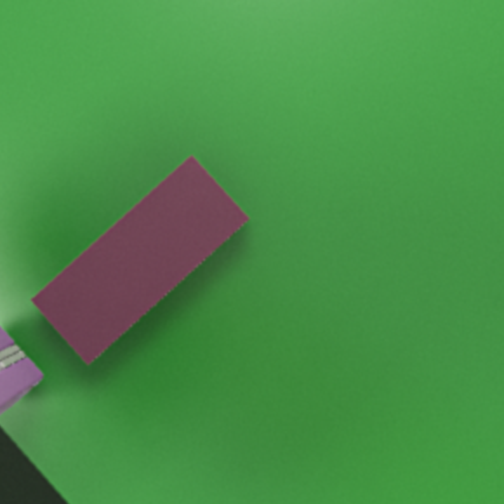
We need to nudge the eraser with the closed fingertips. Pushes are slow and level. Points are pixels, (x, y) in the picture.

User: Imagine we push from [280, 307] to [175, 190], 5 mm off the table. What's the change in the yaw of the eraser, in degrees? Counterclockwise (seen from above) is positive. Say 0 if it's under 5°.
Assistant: 45
